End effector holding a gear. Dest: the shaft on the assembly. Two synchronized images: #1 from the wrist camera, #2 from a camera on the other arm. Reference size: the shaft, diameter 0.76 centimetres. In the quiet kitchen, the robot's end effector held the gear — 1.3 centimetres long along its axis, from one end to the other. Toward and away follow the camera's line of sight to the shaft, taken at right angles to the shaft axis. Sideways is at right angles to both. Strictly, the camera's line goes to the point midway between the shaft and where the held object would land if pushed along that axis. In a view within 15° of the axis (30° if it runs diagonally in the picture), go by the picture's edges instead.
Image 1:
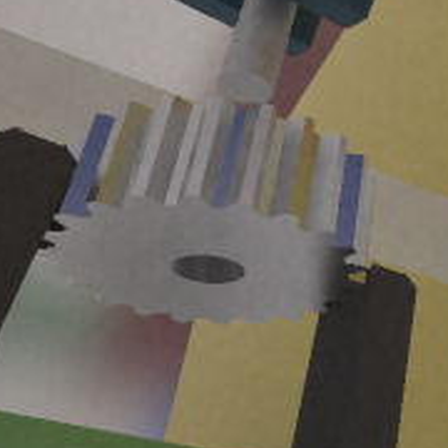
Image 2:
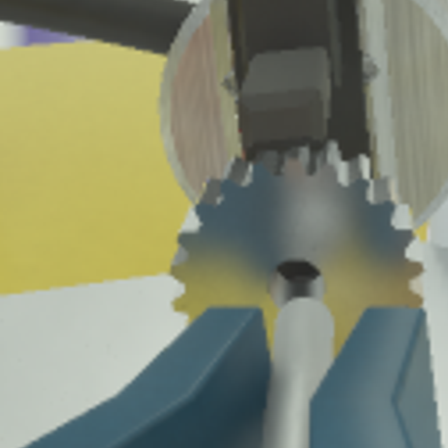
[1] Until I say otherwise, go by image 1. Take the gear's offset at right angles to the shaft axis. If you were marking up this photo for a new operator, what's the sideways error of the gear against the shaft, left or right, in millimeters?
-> Right, 1 mm
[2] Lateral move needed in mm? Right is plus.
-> -1 mm
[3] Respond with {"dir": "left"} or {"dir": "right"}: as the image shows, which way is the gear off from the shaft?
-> {"dir": "right"}
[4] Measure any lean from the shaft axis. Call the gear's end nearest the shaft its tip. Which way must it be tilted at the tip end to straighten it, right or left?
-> right
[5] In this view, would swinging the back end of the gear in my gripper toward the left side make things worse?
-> No
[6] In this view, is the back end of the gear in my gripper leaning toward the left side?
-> No
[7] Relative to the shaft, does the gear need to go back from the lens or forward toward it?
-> Back from the lens, 1 mm.
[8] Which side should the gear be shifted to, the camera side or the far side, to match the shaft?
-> The far side, 1 mm.
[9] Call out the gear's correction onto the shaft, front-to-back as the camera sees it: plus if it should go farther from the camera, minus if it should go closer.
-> +1 mm
